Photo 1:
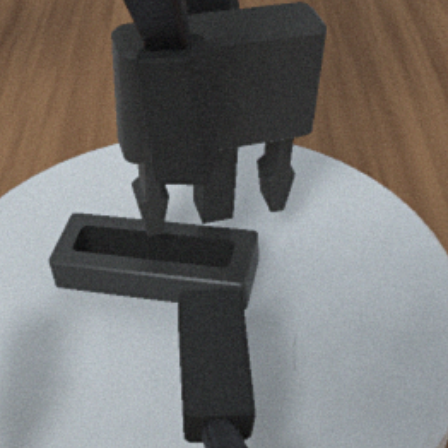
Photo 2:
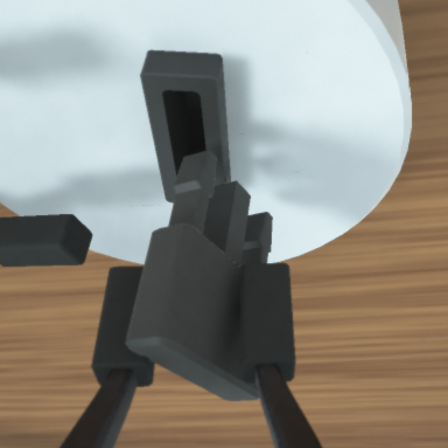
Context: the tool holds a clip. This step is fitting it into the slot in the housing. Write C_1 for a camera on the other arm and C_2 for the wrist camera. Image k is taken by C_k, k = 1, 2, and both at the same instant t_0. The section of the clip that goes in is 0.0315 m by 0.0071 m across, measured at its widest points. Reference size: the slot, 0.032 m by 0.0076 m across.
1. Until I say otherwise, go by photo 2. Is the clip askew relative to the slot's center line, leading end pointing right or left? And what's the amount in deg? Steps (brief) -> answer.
Leading end at (231, 189)
30 mm back along its center line: (210, 311)
If it were straight, that would be at (215, 304)
The difference has a component of 3.3 px left
At about 5.0 px/mm, that's 3.3 / 5.0 = 0.7 mm
Its tail end leans asin(0.7 / 30) = 1° that way, so its leading end points right
=> Right, 1 degree

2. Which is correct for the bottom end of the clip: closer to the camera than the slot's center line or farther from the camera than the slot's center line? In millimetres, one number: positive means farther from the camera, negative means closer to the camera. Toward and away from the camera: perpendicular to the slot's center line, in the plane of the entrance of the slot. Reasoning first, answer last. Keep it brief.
Photo 2: leading end at (231, 189), slot at (188, 147)
Photo 1: leading end at (212, 210), slot at (152, 245)
Let g be the gap along the axis, d the offset away from photo 2's camera, and s the offset to the right in photo 2
s ≈ 10.8 mm
In photo 2 it looks 7.2 mm out along the axis: 0.73 g + 0.68 d - 0.04 s = 7.2
In photo 1 it looks 5.0 mm out along the axis: 0.72 g - 0.36 d + 0.58 s = 5.0
Solving: g = 2.5 mm, d = 8.5 mm
=> 8.5

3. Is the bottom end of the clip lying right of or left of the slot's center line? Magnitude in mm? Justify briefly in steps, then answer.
Leading end at (231, 189), slot at (188, 147)
Gap along the axis ≈ 2.5 mm
Pushed straight in, it lands at (232, 181)
Its miss has a component of 48.4 px right
Scale that way ≈ 4.48 px/mm
Offset = 48.4 / 4.48 = 10.8 mm
=> Right, 10.8 mm

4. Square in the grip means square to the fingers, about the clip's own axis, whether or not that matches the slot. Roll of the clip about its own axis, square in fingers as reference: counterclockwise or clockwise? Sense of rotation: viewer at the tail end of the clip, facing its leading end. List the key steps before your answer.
Across its leading end, its midline runs from (218, 192) to (244, 186)
Square in the fingers, that would run from (215, 188) to (246, 190)
So it's rolled about 29° counterclockwise
=> Counterclockwise

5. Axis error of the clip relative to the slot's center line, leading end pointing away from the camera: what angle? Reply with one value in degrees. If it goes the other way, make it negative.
-6

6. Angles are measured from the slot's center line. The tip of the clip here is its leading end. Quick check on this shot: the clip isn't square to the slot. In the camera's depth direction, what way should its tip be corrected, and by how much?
Away from the camera, 6°

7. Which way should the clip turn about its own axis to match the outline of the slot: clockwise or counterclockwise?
Clockwise

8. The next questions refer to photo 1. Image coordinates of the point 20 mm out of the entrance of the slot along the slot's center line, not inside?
(140, 165)

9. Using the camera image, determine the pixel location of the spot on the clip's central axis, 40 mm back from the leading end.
(220, 40)

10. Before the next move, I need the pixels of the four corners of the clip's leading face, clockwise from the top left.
(139, 211), (273, 186), (285, 210), (147, 236)

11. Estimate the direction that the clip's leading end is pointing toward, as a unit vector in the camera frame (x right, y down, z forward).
[-0.01, 0.69, 0.73]

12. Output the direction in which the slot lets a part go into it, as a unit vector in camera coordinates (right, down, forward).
[0.08, 0.73, 0.68]

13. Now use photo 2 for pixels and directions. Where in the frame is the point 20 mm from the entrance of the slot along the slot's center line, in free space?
(173, 220)

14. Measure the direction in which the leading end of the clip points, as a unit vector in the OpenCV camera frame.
[0.09, -0.84, 0.53]

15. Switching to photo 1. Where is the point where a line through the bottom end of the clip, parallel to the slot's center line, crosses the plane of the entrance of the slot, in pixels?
(213, 219)
